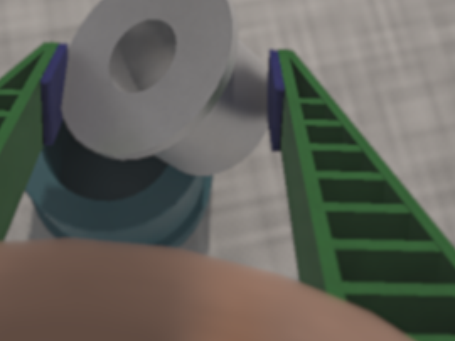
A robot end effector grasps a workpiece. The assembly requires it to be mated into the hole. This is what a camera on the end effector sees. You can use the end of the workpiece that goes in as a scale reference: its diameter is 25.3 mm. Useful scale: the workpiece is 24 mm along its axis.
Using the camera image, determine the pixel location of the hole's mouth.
(109, 132)

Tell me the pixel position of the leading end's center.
(214, 109)

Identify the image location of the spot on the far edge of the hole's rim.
(102, 68)

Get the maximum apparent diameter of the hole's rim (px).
139 px

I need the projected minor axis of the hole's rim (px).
131 px

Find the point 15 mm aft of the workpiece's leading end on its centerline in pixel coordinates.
(170, 76)

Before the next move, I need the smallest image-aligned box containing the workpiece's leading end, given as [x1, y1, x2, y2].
[157, 48, 274, 175]

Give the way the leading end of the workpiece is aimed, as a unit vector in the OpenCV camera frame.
[0.49, 0.47, 0.74]

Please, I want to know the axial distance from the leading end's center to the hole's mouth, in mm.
8.4 mm

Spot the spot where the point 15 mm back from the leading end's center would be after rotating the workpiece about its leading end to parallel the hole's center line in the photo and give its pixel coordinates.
(216, 84)

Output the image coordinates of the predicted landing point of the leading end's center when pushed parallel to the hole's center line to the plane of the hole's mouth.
(213, 121)

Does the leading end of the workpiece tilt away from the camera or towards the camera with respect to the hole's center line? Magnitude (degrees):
Towards, 15°

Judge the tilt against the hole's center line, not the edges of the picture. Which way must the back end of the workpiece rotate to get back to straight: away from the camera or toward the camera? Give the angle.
Toward the camera, 15°

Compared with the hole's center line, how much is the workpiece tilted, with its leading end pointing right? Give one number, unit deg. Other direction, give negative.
+30

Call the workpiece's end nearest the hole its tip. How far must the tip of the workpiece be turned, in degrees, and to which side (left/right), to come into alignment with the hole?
30 degrees, left

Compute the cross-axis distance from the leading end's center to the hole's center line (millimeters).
20.2 mm
